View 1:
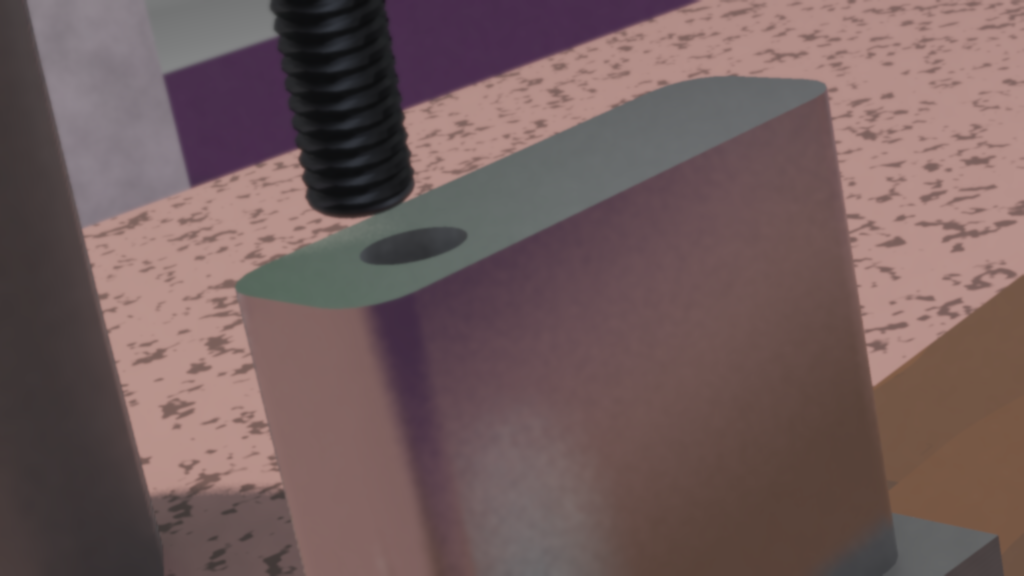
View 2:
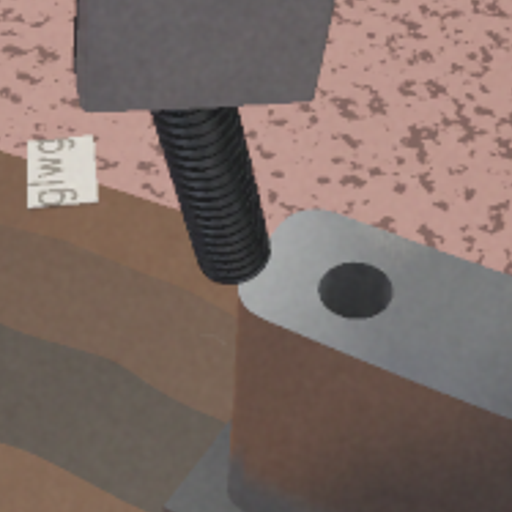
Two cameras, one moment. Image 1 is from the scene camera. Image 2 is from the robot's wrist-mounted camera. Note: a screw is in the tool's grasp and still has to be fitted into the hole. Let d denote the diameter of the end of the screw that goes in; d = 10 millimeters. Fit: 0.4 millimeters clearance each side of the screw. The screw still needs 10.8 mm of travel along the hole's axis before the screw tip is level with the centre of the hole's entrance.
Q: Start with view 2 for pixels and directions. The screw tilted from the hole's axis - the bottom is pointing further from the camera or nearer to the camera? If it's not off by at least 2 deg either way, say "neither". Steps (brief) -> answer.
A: Bottom at (234, 256)
20 mm back along its center line: (207, 157)
If it were straight, that would be at (237, 141)
The difference has a component of 14.7 px nearer to the camera
At about 5.66 px/mm, that's 14.7 / 5.66 = 2.6 mm
Its top leans asin(2.6 / 20) = 7° that way, so its bottom points further from the camera
Answer: Further
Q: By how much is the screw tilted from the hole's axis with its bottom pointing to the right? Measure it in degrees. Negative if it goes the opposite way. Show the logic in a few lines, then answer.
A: Bottom at (234, 256)
20 mm back along its center line: (207, 157)
If it were straight, that would be at (237, 141)
The difference has a component of 27.0 px to the left
At about 8.44 px/mm, that's 27.0 / 8.44 = 3.2 mm
Its top leans asin(3.2 / 20) = 9° that way, so its bottom points to the right
Answer: 9
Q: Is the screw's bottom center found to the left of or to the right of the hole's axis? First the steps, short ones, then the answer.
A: Bottom at (234, 256), hole at (355, 290)
Gap along the axis ≈ 10.8 mm
Pushed straight in, it lands at (233, 308)
Its miss has a component of 120.3 px to the left
Scale that way ≈ 7.12 px/mm
Offset = 120.3 / 7.12 = 16.9 mm
Answer: Left
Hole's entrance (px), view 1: (413, 245)
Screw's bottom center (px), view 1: (361, 194)
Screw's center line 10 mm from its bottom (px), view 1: (343, 91)
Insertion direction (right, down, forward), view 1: [0.19, 0.93, 0.31]
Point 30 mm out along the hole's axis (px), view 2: (378, 126)
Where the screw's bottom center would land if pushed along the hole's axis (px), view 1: (386, 307)
